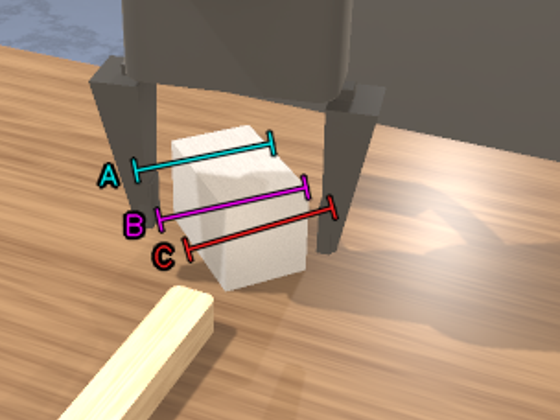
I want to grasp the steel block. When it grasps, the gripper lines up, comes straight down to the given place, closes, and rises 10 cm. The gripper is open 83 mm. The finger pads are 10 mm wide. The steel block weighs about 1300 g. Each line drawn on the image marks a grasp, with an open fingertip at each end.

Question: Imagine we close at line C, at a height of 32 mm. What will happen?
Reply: It swings in the fingers, since they grip too far from its center of mass.
